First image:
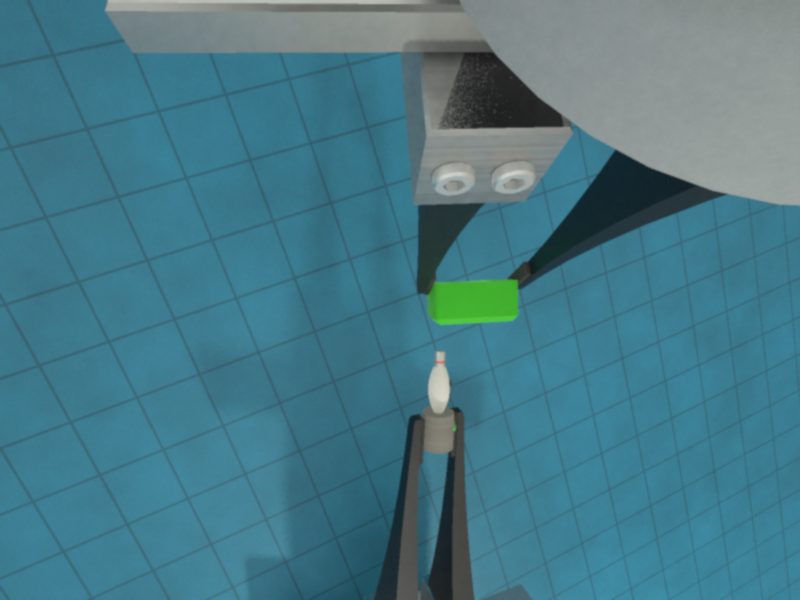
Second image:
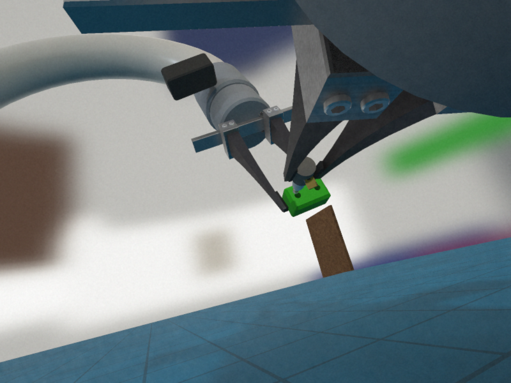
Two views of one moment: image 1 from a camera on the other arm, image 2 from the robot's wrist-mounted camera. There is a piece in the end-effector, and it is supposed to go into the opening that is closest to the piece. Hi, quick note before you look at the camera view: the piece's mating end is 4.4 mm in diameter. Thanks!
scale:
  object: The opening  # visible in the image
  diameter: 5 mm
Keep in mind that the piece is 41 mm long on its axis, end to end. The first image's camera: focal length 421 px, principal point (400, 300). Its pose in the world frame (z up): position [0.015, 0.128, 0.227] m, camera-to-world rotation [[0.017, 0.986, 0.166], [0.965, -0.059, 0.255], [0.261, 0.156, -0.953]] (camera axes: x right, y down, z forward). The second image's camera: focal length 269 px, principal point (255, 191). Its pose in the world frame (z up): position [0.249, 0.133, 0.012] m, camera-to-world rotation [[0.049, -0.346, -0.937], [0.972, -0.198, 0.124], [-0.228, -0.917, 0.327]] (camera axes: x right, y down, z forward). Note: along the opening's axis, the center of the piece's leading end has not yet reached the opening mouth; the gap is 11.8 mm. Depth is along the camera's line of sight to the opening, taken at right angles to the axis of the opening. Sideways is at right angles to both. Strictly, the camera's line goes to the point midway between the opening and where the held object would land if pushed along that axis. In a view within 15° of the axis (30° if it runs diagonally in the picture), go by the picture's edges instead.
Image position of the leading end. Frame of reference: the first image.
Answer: (440, 350)
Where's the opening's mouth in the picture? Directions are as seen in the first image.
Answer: (449, 321)
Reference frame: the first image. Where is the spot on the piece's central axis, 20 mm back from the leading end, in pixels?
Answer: (438, 398)
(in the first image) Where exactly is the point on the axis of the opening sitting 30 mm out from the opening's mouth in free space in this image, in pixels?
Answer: (452, 394)
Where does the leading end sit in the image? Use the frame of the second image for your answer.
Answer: (295, 191)
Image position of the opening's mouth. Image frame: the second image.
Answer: (297, 195)
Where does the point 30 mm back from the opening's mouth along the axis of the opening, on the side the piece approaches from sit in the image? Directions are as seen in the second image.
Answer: (305, 176)
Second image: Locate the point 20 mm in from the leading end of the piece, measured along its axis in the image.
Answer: (299, 180)
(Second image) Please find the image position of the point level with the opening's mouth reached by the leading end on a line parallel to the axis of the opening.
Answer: (293, 197)
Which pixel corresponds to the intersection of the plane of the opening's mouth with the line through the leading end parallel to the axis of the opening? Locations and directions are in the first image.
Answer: (438, 322)
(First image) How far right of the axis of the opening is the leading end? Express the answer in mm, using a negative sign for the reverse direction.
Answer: -4.4
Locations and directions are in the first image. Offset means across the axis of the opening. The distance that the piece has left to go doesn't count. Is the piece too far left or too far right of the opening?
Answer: left
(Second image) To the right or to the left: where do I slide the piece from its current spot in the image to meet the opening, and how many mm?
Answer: To the right, 2.6 mm
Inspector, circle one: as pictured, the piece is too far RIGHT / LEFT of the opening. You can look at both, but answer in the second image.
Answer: Left
